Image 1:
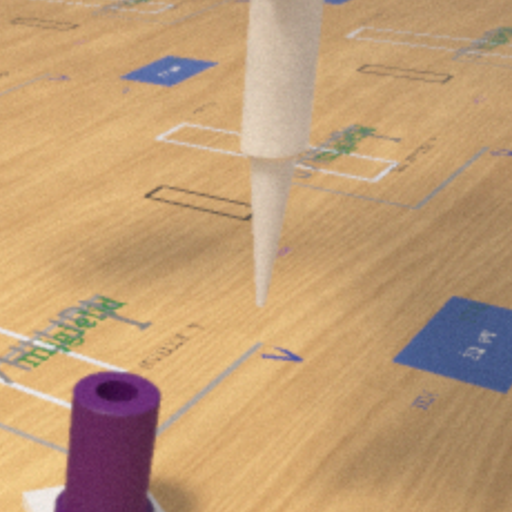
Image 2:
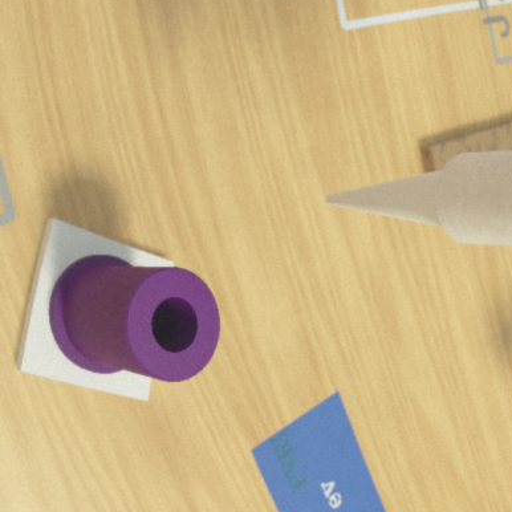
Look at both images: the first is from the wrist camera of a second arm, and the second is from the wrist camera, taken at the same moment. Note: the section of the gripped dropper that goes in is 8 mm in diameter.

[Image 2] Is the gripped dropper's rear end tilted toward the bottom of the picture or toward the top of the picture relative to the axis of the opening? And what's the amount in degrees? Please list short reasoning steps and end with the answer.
Tip at (329,199)
30 mm back along its center line: (468,198)
If it were straight, that would be at (479,185)
The difference has a component of 13.3 px toward the bottom of the picture
At about 7.97 px/mm, that's 13.3 / 7.97 = 1.7 mm
Its rear end leans asin(1.7 / 30) = 3° that way, so its tip points toward the top of the picture
So: 3° down
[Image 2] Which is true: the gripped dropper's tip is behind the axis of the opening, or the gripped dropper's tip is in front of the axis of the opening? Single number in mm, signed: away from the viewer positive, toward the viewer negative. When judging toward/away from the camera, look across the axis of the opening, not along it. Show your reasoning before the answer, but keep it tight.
Image 2: tip at (329,199), opening at (174,324)
Image 1: tip at (260,304), opening at (116,391)
Let g be the gap along the axis, d the offset away from image 2's camera, and s the offset downward in image 2
s ≈ -19.1 mm
In image 2 it looks 21.2 mm out along the axis: 0.47 g + 0.87 d + 0.14 s = 21.2
In image 1 it looks 18.6 mm out along the axis: 0.87 g - 0.37 d - 0.34 s = 18.6
Solving: g = 20.8 mm, d = 16.2 mm
So: 16.2
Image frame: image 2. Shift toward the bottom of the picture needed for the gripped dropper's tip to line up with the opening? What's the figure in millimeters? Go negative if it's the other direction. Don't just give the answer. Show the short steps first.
Tip at (329,199), opening at (174,324)
Gap along the axis ≈ 21.0 mm
Pushed straight in, it lands at (254,206)
Its miss has a component of 118.9 px toward the top of the picture
Scale that way ≈ 6.22 px/mm
Offset = 118.9 / 6.22 = 19.1 mm
So: 19.1
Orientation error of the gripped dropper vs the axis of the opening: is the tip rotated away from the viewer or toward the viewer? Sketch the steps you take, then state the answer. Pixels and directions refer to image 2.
Tip at (329,199)
30 mm back along its center line: (468,198)
If it were straight, that would be at (479,185)
The difference has a component of 10.7 px toward the viewer
At about 5.14 px/mm, that's 10.7 / 5.14 = 2.1 mm
Its rear end leans asin(2.1 / 30) = 4° that way, so its tip points away from the viewer
So: Away
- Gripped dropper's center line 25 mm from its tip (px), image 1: (271,175)
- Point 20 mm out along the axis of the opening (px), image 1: (126,303)
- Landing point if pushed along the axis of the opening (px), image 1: (242,399)
